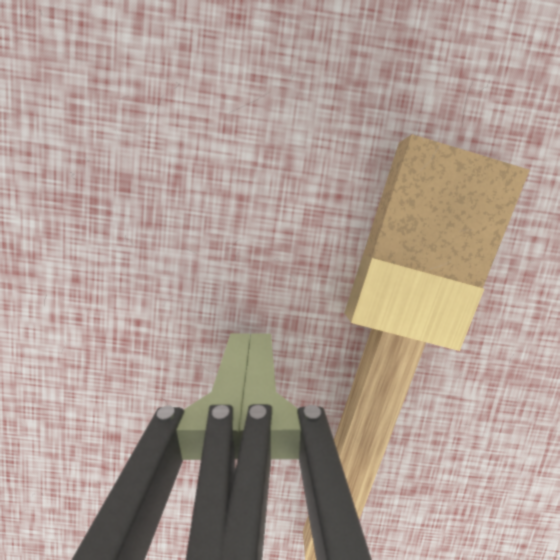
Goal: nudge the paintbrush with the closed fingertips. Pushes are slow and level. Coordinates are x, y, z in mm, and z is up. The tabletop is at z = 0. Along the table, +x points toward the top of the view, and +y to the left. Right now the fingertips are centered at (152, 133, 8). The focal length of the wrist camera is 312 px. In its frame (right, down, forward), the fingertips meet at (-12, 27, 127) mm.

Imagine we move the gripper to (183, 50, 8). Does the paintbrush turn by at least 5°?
Yes.

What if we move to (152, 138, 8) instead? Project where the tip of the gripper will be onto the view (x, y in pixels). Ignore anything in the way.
(238, 346)

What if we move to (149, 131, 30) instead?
(252, 378)
